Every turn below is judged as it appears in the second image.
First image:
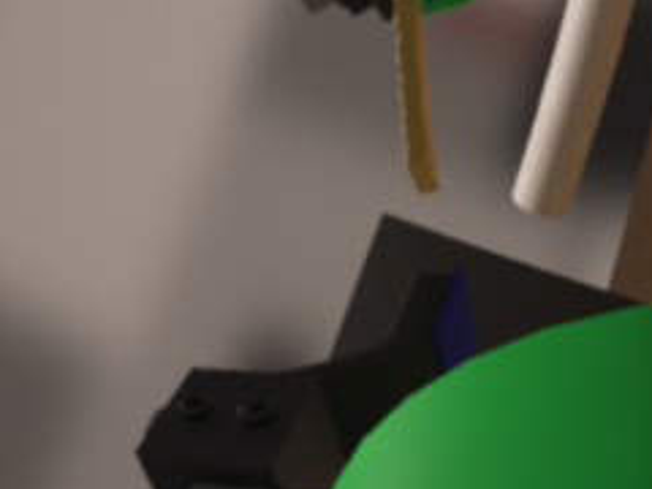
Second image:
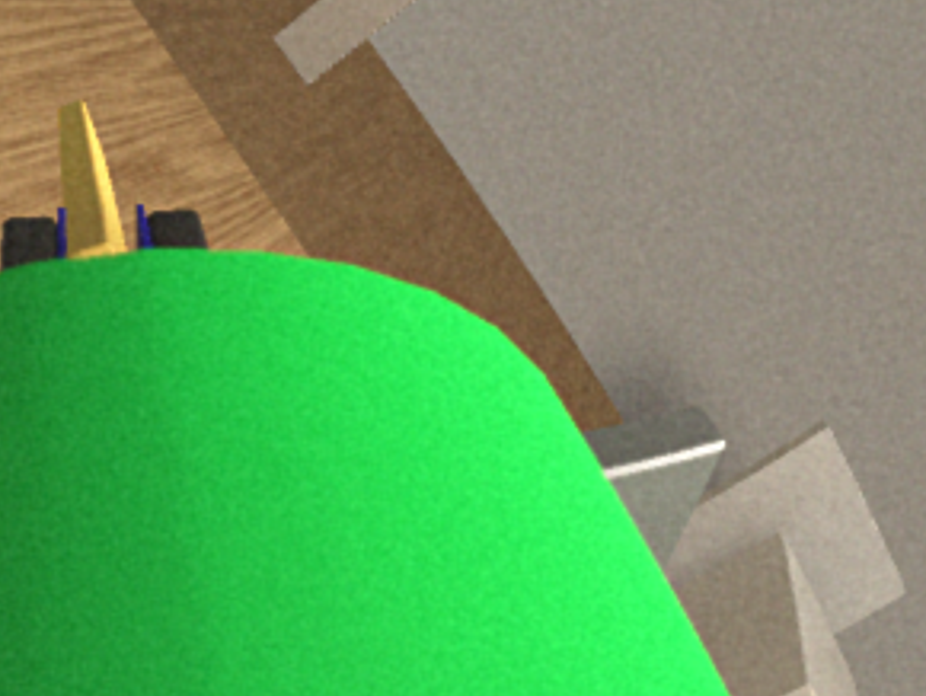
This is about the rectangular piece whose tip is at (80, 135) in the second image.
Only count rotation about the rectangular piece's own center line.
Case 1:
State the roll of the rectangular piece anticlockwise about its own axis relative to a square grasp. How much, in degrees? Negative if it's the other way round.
+17.8
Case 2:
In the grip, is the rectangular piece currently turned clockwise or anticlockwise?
Anticlockwise
